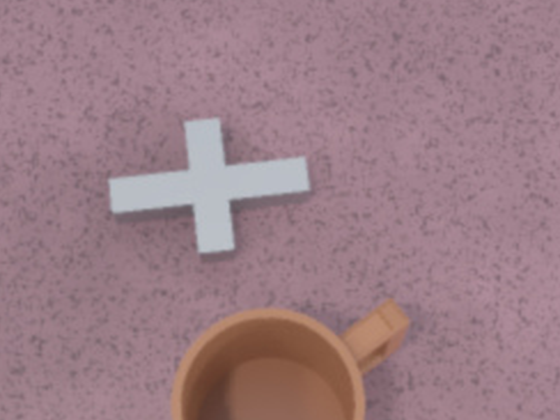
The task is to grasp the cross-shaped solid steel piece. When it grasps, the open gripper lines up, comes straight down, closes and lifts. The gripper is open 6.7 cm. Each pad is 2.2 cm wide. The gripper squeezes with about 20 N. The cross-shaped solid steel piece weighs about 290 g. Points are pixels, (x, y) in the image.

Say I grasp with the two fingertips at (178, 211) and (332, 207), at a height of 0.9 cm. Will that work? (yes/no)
no
